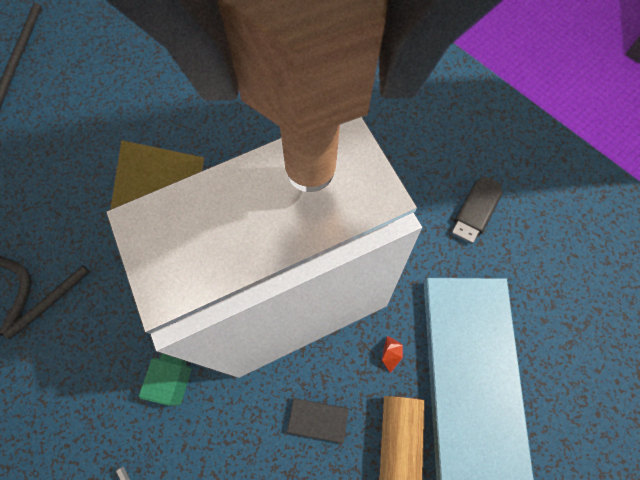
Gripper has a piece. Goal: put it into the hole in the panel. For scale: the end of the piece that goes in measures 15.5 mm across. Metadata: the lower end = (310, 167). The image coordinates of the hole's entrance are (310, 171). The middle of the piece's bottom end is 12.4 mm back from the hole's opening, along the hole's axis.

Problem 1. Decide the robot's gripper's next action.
Tilt the piece's upper end 3° to the left, pivoting on its lower end. Shift the piece 6 mm further from the camera. Then push it straight in.
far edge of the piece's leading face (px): (308, 150)
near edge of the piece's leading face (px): (312, 183)
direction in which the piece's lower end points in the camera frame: [-0.01, 0.34, 0.94]
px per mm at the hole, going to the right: 3.0
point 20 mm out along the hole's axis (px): (306, 137)
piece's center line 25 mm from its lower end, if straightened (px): (304, 117)
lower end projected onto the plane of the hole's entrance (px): (312, 186)
